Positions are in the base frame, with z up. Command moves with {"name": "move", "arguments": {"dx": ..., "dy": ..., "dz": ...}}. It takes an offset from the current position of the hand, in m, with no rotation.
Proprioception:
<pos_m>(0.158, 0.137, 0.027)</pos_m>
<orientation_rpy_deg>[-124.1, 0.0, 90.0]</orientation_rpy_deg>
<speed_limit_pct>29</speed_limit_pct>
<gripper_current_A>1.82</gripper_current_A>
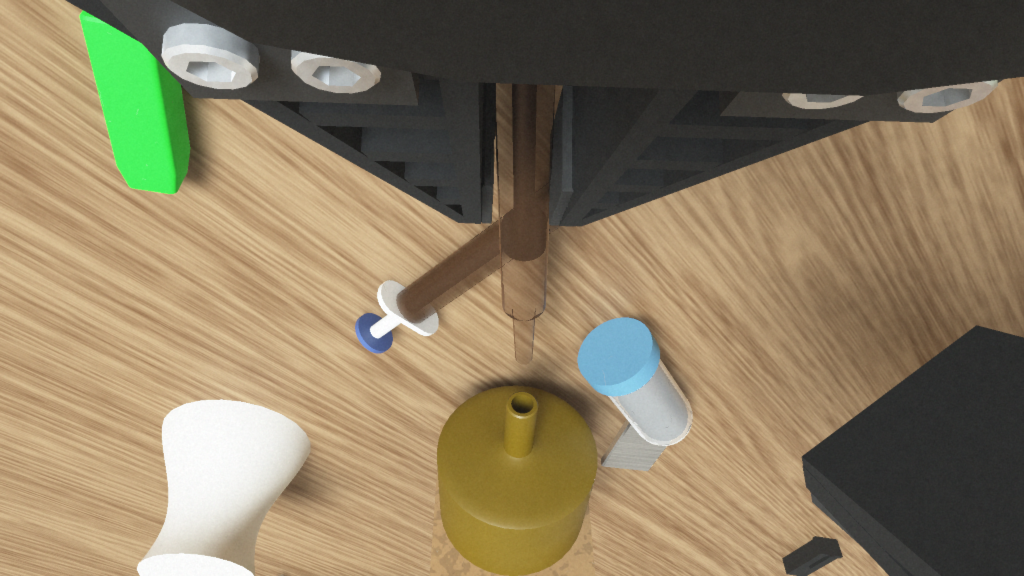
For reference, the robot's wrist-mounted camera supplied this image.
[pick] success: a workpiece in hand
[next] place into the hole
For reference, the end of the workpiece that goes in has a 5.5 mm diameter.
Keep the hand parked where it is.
{"name": "move", "arguments": {"dx": 0.000, "dy": 0.000, "dz": 0.000}}
